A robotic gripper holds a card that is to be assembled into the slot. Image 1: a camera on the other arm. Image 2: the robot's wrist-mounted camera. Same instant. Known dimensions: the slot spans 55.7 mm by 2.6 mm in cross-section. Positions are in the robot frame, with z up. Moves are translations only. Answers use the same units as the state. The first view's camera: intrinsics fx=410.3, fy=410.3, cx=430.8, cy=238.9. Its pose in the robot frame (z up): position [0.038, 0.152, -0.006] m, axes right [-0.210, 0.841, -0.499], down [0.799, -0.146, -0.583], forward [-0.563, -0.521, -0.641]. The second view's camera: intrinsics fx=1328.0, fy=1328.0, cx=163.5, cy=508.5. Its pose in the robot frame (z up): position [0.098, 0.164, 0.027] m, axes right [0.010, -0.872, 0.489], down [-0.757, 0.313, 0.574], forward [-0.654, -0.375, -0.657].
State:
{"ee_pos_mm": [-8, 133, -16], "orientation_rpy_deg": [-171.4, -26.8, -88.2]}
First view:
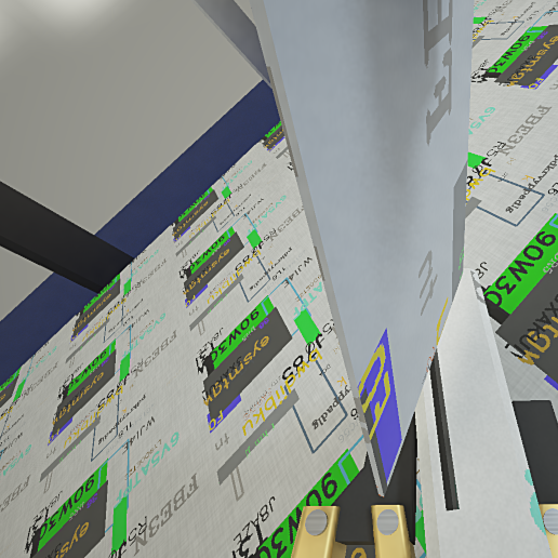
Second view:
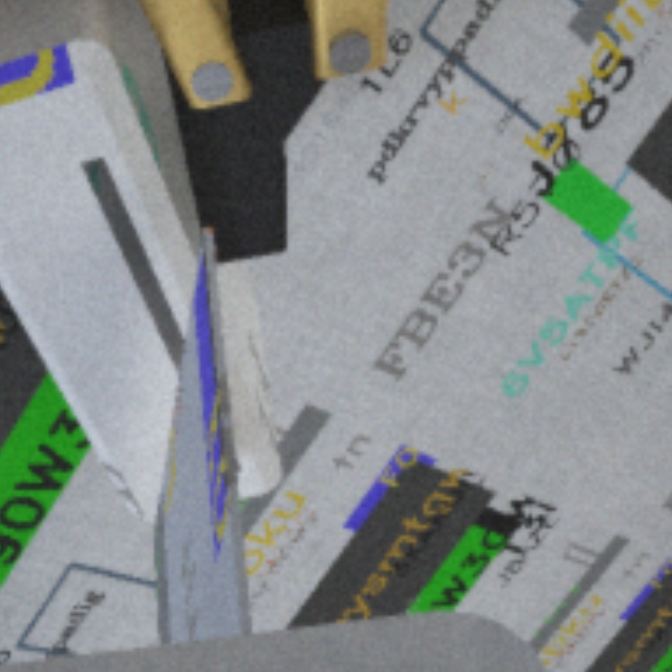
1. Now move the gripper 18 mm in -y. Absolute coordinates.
[-8, 115, -16]
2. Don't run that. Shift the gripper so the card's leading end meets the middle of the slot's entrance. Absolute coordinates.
[-9, 126, -29]
